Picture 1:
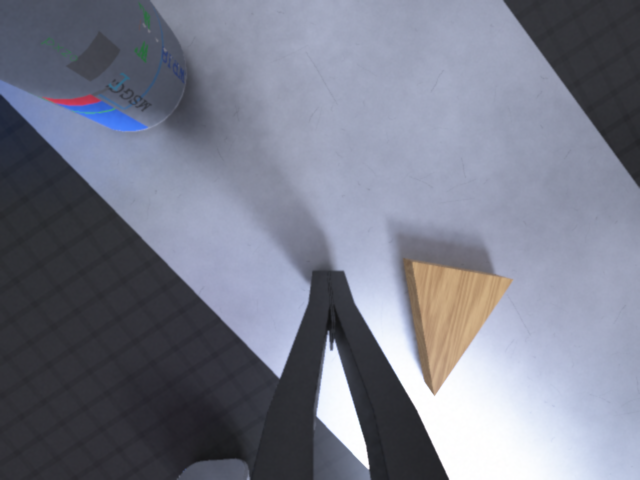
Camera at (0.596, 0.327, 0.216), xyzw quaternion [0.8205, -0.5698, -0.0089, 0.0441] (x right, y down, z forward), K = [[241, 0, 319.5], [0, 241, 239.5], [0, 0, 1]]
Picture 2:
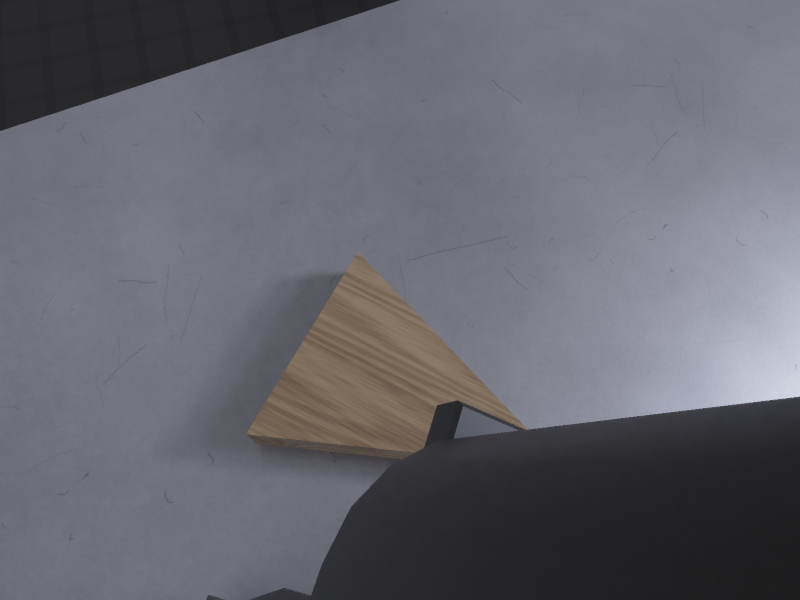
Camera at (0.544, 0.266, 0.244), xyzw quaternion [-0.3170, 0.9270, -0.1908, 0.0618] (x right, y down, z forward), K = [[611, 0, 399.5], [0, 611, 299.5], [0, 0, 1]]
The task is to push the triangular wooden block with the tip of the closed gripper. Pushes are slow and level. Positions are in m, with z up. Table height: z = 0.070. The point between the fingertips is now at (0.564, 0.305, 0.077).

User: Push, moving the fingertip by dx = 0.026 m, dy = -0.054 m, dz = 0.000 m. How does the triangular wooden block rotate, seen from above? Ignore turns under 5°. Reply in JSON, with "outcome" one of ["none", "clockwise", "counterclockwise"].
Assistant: {"outcome": "clockwise"}
